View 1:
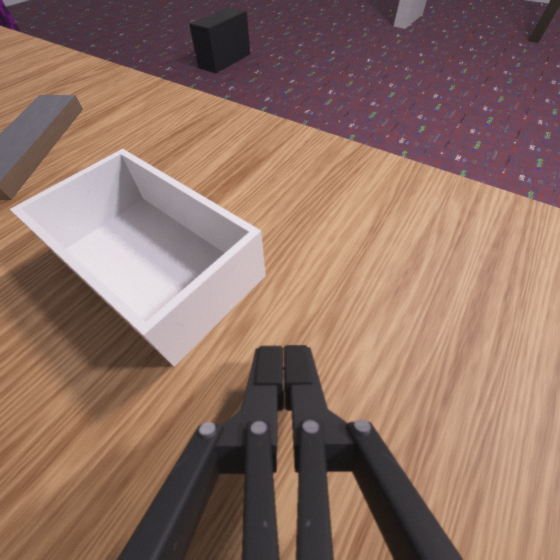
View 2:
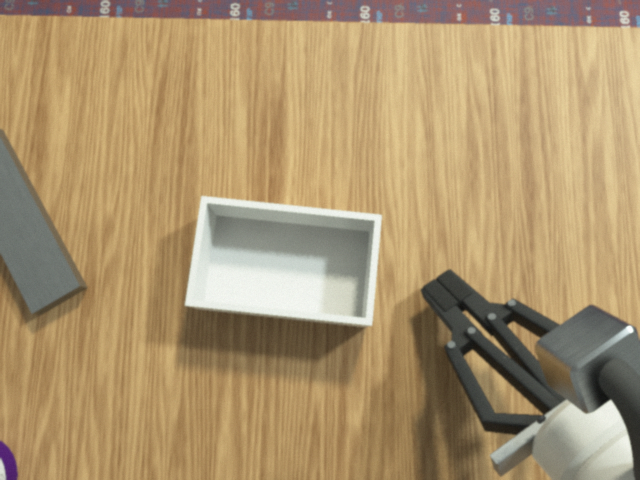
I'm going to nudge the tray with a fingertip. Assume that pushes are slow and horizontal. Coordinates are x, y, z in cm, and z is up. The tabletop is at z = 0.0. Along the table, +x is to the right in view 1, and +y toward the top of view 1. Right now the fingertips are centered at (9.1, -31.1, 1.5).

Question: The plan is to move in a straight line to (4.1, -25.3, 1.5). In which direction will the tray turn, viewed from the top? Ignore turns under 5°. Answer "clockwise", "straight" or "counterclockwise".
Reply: counterclockwise
